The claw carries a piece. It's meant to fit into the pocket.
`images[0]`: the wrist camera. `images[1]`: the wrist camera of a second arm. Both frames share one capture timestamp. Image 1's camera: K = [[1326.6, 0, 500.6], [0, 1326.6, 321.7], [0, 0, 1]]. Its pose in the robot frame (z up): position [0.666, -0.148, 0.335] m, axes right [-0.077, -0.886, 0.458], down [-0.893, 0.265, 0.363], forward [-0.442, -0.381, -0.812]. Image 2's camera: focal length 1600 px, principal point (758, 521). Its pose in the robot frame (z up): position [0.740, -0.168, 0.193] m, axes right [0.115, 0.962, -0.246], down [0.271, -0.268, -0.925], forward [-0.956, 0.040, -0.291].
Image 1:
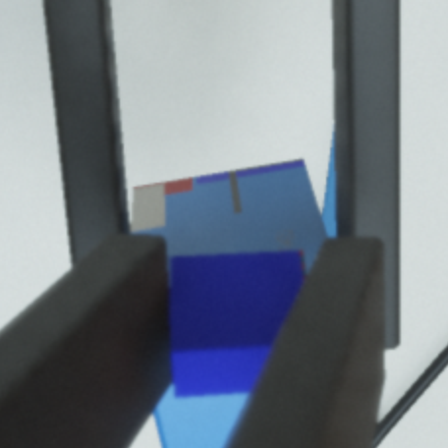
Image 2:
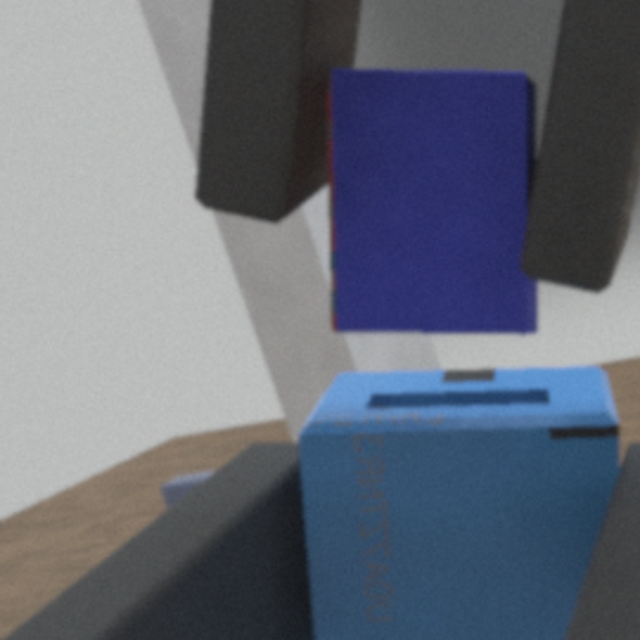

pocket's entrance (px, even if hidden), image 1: (250, 353)
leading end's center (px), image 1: (238, 274)
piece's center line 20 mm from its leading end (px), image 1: (245, 360)
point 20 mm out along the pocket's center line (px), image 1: (259, 420)
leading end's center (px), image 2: (437, 333)
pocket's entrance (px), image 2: (459, 398)
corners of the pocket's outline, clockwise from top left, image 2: (371, 393), (548, 388), (549, 403), (364, 409)
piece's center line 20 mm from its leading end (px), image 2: (434, 102)
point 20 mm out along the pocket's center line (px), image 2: (448, 195)
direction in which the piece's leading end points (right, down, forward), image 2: [-0.01, 0.99, 0.13]
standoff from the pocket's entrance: 9.2 mm
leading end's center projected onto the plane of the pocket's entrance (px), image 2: (442, 434)
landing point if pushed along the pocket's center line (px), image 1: (234, 248)

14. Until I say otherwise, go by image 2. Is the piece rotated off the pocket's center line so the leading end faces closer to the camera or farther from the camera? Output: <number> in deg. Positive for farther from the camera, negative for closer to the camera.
-8

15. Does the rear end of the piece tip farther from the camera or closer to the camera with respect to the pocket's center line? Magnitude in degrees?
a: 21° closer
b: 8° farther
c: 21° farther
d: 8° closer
b

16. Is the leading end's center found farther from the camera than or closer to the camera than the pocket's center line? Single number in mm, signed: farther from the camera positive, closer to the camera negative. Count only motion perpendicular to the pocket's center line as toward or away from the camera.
-16.3

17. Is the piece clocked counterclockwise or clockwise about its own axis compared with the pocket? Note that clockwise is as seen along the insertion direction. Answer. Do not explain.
clockwise

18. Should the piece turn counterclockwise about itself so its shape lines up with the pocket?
yes

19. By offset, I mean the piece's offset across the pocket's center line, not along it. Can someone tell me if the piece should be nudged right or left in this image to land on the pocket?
It should be nudged right.

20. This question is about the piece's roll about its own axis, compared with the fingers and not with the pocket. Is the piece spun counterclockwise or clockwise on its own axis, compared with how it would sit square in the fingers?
clockwise

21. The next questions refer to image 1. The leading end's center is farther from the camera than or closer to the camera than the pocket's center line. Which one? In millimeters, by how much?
closer, 16.4 mm
